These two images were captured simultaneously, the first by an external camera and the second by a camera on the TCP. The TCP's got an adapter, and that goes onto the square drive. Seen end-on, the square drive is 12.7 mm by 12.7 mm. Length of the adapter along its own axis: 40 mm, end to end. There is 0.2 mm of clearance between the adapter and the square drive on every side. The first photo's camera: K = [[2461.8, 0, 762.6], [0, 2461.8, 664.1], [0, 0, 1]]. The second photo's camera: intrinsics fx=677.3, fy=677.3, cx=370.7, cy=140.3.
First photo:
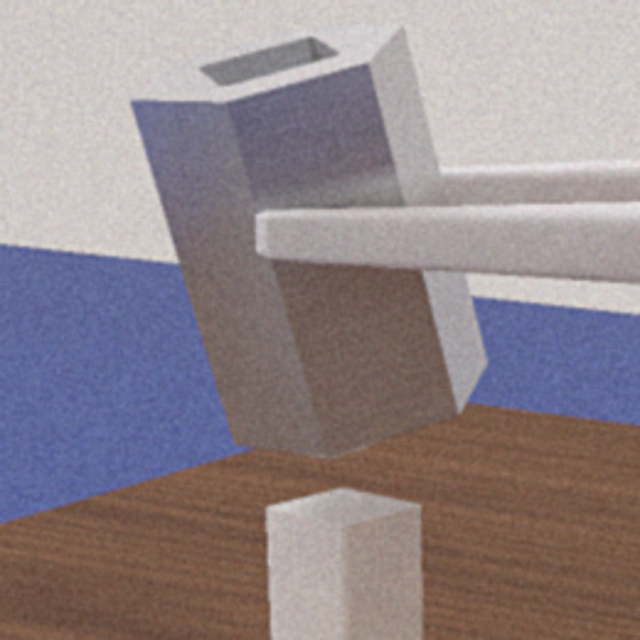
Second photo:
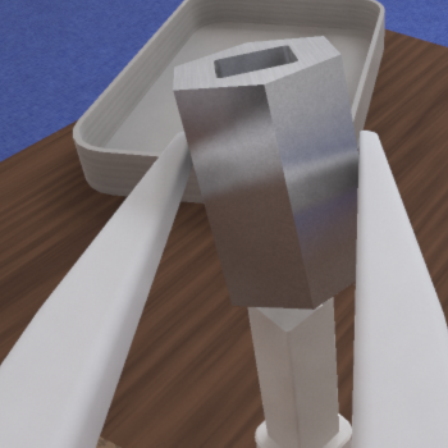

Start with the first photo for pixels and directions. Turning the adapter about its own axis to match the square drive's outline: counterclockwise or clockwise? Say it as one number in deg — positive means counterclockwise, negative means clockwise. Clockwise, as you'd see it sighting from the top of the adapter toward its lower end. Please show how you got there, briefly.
Across its lower end, its midline runs from (242, 443) to (480, 367)
Matched to the square drive, that would run from (276, 457) to (444, 356)
So it's rolled about 32° clockwise
Final answer: 32

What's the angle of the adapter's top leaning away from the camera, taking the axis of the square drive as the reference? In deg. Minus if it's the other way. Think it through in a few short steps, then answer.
If it were straight, the adapter would be seen about 78° from end-on
It's seen about 70° from end-on
Its top leans 78 - 70 = 8° towards the camera, so its lower end points away from the camera
Final answer: -8

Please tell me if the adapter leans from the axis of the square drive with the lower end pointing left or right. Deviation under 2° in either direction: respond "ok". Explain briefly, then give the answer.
Lower end at (363, 405)
30 mm back along its center line: (292, 148)
If it were straight, that would be at (357, 135)
The difference has a component of 64.4 px left
At about 9.36 px/mm, that's 64.4 / 9.36 = 6.9 mm
Its top leans asin(6.9 / 30) = 13° that way, so its lower end points right
Final answer: right

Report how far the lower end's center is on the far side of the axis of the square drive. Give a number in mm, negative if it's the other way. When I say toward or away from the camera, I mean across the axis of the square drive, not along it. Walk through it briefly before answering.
The first photo: lower end at (363, 405), square drive at (344, 506)
The second photo: lower end at (300, 265), square drive at (289, 296)
Let g be the gap along the axis, d the offset away from the first photo's camera, and s the offset to the right in the first photo
s ≈ 2.4 mm
In the first photo it looks 11.4 mm out along the axis: 0.97 g + 0.24 d = 11.4
In the second photo it looks 2.5 mm across the axis (right is positive): 0.99 d - 0.14 s = 2.5
Solving: g = 11.0 mm, d = 2.9 mm
Final answer: 2.9

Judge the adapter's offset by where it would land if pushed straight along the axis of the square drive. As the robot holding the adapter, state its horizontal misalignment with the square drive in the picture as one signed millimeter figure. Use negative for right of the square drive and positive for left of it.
-2.4 mm

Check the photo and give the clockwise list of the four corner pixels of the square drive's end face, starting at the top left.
(263, 507), (343, 488), (423, 505), (345, 526)

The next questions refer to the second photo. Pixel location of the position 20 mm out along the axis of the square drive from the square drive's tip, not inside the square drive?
(282, 221)

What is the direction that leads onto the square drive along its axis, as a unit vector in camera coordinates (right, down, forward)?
[0.00, 0.82, 0.58]

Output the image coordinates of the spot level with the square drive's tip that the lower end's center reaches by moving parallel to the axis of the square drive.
(303, 305)

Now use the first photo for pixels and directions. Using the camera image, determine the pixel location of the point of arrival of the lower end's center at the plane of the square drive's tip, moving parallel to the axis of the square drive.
(365, 500)
